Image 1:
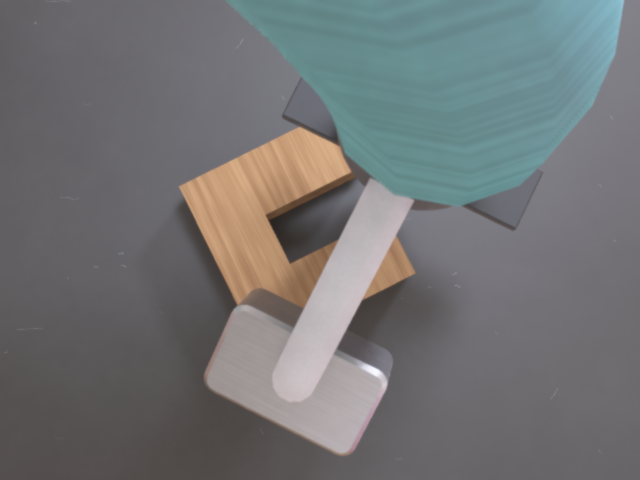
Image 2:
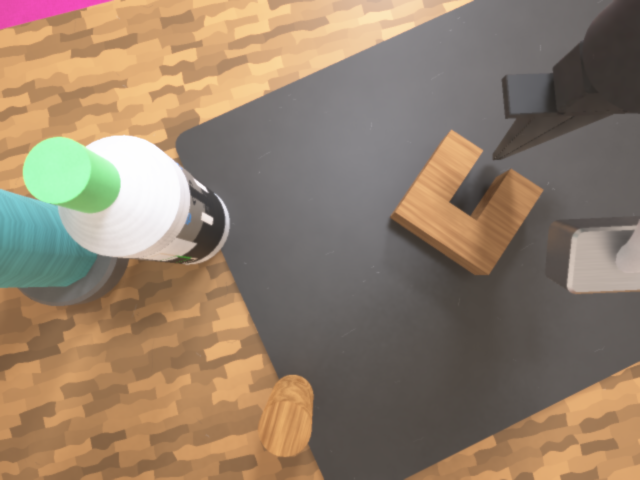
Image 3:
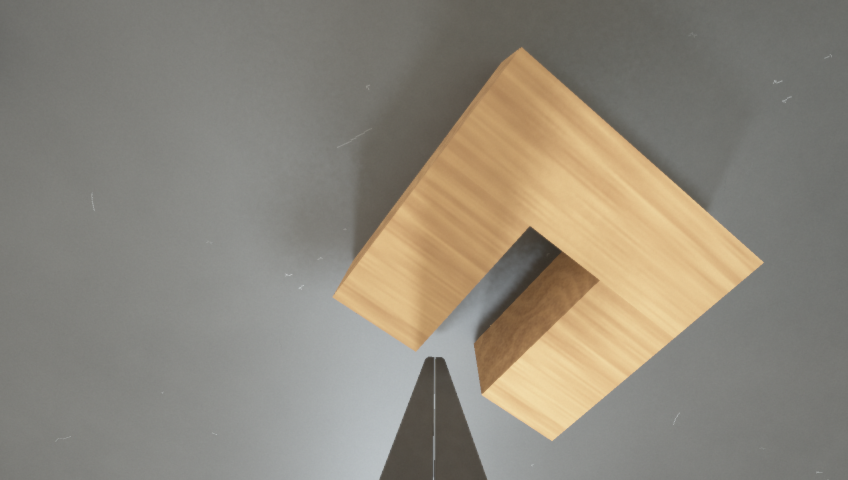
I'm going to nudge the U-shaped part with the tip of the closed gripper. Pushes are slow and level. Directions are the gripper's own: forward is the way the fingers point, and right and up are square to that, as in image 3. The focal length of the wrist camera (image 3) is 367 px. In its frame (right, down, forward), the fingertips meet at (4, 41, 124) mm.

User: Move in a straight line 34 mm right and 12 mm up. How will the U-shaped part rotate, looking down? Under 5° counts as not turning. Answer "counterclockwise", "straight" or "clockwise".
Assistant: counterclockwise

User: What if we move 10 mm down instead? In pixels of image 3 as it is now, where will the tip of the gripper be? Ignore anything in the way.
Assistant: (434, 385)

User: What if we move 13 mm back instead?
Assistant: (434, 389)

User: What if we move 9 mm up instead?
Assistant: (435, 340)

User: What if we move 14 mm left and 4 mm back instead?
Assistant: (393, 368)

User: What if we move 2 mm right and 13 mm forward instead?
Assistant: (440, 338)

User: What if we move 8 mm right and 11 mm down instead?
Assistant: (456, 388)
